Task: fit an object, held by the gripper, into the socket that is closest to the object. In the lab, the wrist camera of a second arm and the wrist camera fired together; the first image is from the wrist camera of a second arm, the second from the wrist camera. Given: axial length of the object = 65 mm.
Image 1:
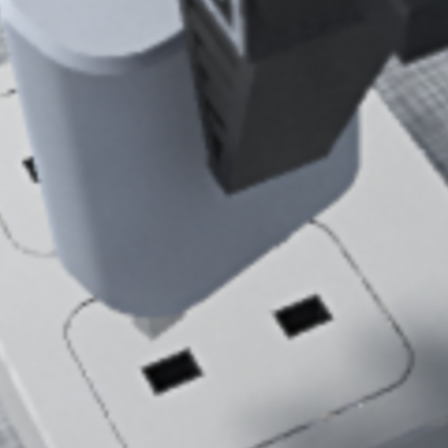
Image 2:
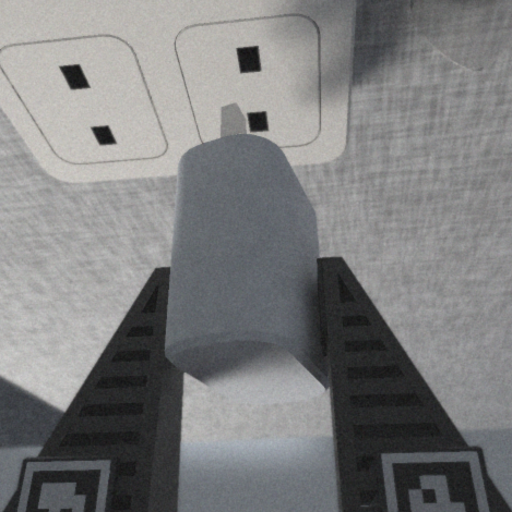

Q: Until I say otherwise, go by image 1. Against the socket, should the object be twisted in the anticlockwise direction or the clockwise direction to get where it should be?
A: clockwise

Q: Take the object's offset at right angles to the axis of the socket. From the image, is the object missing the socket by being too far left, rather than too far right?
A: Yes

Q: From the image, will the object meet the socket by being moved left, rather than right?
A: No

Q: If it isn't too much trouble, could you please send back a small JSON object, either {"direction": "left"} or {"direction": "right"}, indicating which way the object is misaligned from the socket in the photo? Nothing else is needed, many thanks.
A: {"direction": "left"}

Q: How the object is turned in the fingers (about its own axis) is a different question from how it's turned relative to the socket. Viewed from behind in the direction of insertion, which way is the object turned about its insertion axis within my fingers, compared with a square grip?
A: Anticlockwise
